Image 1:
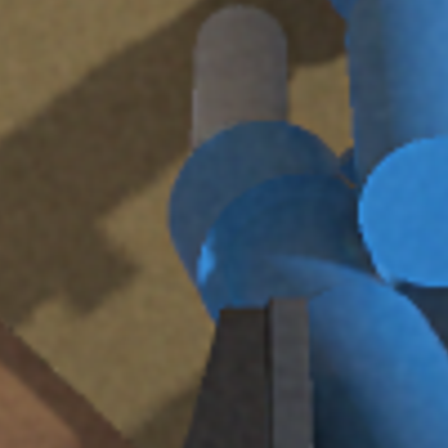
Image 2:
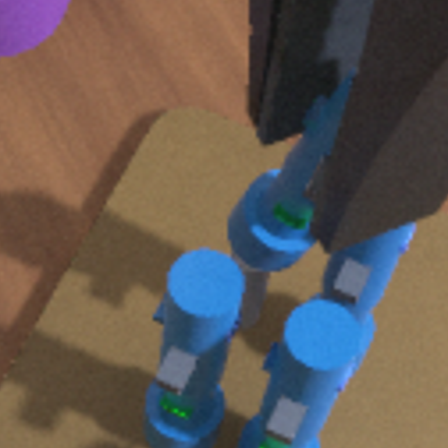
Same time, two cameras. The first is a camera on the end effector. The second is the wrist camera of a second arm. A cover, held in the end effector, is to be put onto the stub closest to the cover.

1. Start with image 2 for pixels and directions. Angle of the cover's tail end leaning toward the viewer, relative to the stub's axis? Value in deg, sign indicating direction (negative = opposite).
8.1

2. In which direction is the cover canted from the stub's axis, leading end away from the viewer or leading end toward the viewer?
Away

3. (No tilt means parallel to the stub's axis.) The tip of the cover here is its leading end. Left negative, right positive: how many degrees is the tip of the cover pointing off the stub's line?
-10.4°

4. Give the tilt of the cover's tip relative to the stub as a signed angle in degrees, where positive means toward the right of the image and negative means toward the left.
-10.4°

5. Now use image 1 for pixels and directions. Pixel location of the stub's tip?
(239, 164)

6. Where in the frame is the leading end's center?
(258, 207)

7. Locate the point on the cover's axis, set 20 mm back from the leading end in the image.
(330, 322)

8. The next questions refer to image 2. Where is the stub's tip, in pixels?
(253, 252)

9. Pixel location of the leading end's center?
(266, 232)

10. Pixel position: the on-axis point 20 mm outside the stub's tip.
(268, 188)

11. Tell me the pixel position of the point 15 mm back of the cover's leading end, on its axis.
(294, 200)

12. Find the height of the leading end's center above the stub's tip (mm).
8.4

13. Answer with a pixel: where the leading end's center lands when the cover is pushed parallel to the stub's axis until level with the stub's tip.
(260, 258)

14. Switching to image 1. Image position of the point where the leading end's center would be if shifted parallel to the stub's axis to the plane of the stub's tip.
(258, 156)
